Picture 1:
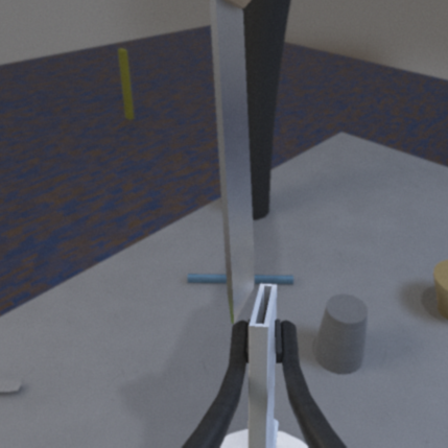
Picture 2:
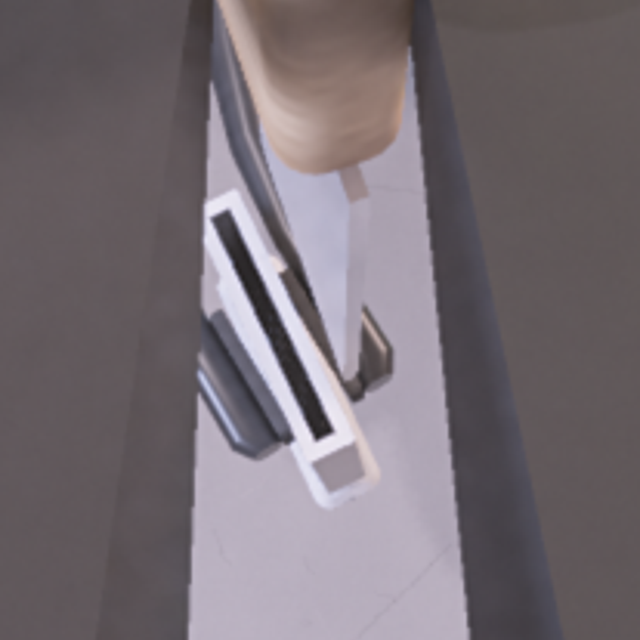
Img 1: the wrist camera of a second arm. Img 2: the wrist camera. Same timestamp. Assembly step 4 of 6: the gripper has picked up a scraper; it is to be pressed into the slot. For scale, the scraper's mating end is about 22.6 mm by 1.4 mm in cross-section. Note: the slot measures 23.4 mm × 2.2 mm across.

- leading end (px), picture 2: [309, 272]
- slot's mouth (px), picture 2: [271, 323]
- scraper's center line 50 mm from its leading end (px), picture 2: [303, 133]
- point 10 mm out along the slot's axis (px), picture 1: [264, 268]
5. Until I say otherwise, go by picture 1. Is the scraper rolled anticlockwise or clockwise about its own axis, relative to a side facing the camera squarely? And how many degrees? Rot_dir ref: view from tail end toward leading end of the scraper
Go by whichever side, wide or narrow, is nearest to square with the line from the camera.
clockwise, 16 degrees
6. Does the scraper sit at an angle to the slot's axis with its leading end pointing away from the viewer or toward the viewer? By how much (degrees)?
away, 1 degree
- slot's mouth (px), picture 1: [264, 303]
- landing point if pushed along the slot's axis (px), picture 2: [310, 273]
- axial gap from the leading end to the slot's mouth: 0.0007 m
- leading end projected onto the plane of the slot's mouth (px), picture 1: [243, 306]
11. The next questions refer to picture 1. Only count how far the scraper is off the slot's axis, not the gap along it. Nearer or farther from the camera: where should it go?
farther
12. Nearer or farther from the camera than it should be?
nearer
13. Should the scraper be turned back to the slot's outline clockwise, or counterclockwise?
counterclockwise
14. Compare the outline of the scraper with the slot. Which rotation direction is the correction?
Counterclockwise
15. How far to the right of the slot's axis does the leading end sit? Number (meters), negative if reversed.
-0.0055
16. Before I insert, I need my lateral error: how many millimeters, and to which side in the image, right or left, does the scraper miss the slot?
5.5 mm, left
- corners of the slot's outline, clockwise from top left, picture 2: [208, 217], [229, 207], [336, 433], [315, 444]
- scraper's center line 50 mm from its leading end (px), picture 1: [233, 112]
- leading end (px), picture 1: [243, 304]
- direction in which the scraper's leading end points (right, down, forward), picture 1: [0.04, 0.97, 0.23]
